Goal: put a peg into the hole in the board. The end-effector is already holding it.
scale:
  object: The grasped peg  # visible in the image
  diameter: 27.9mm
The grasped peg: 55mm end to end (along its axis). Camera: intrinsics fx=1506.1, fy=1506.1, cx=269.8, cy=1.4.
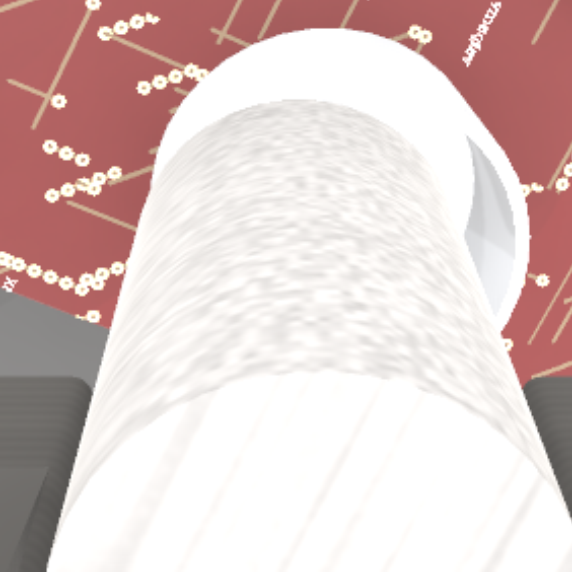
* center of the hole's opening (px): (348,258)
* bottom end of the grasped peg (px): (297,256)
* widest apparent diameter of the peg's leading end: 323 px
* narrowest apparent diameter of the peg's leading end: 306 px
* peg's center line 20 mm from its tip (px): (302,350)
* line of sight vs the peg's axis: 20 deg
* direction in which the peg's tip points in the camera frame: [0.00, -0.18, 0.98]
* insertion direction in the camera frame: [-0.13, -0.27, 0.95]
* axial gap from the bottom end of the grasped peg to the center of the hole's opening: 2.3 mm
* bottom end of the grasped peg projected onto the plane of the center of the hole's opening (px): (293,244)

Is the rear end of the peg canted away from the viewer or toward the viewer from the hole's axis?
toward

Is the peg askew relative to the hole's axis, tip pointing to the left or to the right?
right

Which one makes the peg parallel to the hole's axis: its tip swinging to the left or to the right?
left

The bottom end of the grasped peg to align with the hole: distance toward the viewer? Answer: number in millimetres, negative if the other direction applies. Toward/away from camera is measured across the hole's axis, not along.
-3.2

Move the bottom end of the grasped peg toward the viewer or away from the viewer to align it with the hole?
away
